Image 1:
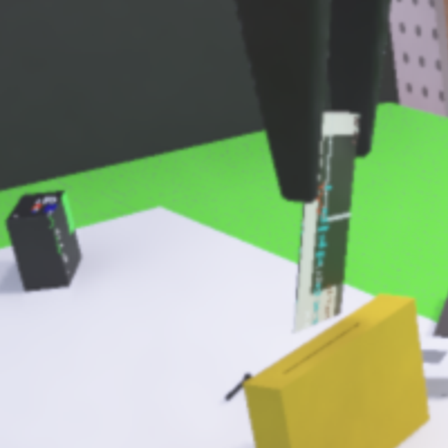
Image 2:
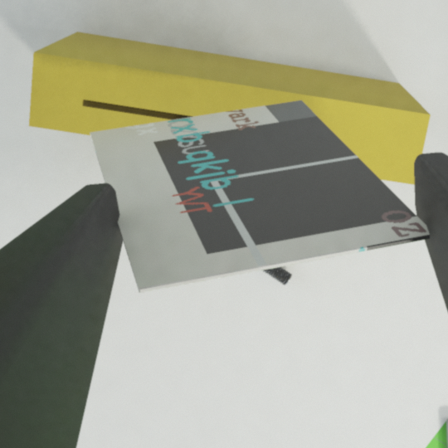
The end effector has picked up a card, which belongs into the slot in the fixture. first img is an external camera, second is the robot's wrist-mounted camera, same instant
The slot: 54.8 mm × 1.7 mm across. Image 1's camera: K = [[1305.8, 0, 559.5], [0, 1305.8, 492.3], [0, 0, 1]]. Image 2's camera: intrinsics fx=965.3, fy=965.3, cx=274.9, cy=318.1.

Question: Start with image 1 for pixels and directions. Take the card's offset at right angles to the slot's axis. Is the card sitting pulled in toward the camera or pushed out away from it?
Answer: Pushed out away from the camera, 3.8 mm.

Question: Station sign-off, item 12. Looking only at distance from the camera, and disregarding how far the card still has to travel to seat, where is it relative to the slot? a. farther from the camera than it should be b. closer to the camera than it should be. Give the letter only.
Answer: a

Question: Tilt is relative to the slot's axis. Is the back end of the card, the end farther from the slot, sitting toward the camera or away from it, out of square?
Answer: Away from it

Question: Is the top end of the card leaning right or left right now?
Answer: Right

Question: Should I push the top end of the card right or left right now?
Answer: Left
